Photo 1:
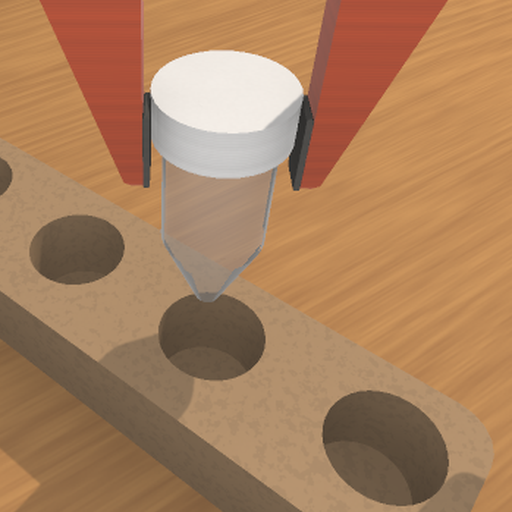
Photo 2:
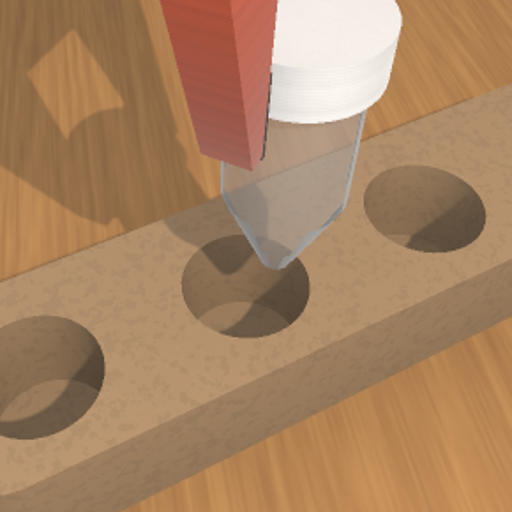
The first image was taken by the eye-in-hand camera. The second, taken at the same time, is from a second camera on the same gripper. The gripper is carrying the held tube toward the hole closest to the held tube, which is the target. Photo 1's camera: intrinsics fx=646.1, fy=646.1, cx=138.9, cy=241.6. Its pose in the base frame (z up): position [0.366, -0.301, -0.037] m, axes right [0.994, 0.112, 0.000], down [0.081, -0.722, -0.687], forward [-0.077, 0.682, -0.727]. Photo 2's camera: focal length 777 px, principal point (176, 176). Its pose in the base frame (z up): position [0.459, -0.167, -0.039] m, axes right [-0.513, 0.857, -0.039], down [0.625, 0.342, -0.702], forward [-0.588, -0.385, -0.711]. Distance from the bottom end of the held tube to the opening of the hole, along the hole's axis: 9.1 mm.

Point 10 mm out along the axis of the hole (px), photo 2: (246, 252)
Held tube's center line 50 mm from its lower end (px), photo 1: (223, 115)
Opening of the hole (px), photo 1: (211, 334)
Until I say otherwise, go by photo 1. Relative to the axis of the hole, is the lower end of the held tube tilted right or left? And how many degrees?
Right, 1°
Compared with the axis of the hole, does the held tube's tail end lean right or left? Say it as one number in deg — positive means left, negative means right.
1
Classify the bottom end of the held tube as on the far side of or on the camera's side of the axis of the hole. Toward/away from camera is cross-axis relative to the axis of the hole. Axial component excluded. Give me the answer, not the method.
Far side
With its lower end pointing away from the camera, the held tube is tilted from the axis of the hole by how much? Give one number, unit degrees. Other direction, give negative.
-1
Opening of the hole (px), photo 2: (245, 283)
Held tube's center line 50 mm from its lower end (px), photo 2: (301, 43)
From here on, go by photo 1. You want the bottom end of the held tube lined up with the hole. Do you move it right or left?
Right
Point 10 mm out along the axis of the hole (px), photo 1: (215, 308)
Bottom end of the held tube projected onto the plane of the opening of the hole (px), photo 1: (204, 316)
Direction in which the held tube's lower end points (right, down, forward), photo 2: [0.01, 0.70, 0.71]
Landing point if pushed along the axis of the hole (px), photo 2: (272, 286)
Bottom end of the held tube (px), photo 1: (206, 293)
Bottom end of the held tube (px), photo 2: (275, 258)
